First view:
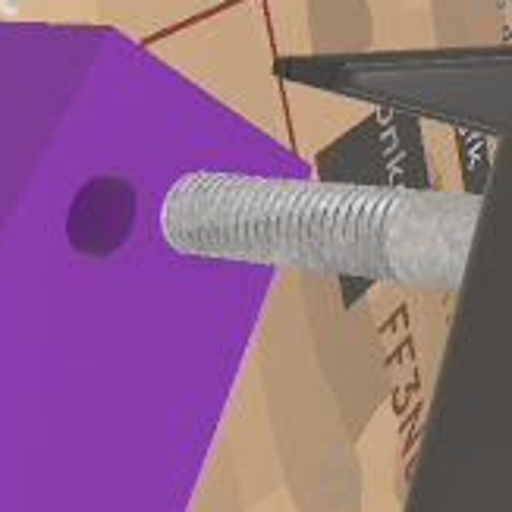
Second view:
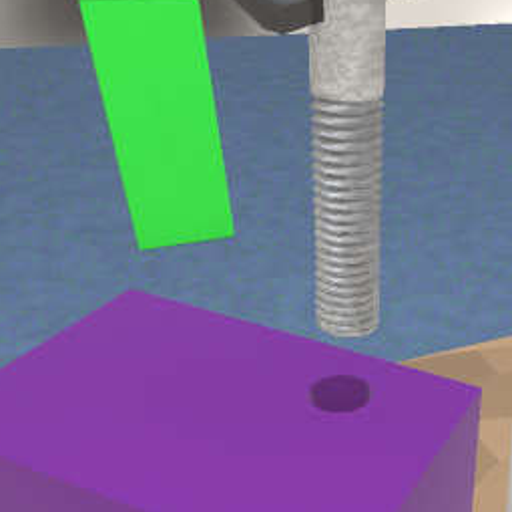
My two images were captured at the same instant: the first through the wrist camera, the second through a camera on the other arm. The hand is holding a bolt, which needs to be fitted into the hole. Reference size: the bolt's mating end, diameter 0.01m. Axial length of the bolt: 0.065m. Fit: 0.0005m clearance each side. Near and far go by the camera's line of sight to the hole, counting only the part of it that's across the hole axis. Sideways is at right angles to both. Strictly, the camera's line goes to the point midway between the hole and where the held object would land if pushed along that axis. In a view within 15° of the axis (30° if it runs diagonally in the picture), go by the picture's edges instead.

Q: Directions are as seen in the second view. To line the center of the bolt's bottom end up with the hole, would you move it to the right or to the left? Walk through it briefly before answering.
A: Tip at (348, 323), hole at (340, 393)
Gap along the axis ≈ 14.5 mm
Pushed straight in, it lands at (352, 396)
Its miss has a component of 11.3 px to the right
Scale that way ≈ 5.83 px/mm
Offset = 11.3 / 5.83 = 1.9 mm
Answer: Left
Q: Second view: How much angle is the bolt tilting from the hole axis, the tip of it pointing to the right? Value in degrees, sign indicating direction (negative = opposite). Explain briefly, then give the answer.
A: Tip at (348, 323)
30 mm back along its center line: (347, 127)
If it were straight, that would be at (337, 130)
The difference has a component of 10.4 px to the right
At about 7.44 px/mm, that's 10.4 / 7.44 = 1.4 mm
Its tail end leans asin(1.4 / 30) = 3° that way, so its tip points to the left
Answer: -3
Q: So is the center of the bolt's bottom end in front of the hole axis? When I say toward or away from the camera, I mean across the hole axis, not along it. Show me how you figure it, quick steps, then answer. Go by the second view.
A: The second view: tip at (348, 323), hole at (340, 393)
The first view: tip at (190, 211), hole at (103, 215)
Let g be the gap along the axis, d the offset away from the second view's camera, and s the offset to the right in the second view
s ≈ 1.9 mm
In the second view it looks 11.0 mm out along the axis: 0.81 g + 0.59 d - 0.01 s = 11.0
In the first view it looks 9.9 mm out along the axis: 0.66 g - 0.71 d - 0.25 s = 9.9
Solving: g = 14.5 mm, d = -1.2 mm
Answer: Yes
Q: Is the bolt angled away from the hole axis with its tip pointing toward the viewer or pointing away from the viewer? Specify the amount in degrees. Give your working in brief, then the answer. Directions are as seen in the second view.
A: If it were straight, the bolt would be seen about 59° from end-on
It's seen about 62° from end-on
Its tail end leans 62 - 59 = 3° away from the viewer, so its tip points toward the viewer
Answer: 3 deg toward
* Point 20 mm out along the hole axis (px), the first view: (216, 234)
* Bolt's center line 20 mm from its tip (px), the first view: (311, 224)
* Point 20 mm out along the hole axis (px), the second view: (333, 290)
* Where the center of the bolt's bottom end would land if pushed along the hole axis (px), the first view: (110, 198)
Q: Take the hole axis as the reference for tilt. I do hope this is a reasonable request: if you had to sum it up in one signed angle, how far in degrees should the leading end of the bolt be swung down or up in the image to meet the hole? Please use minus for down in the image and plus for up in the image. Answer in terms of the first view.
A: +2°
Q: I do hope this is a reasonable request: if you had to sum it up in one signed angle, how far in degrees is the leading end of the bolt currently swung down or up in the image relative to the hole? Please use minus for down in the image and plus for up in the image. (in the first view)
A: -2°
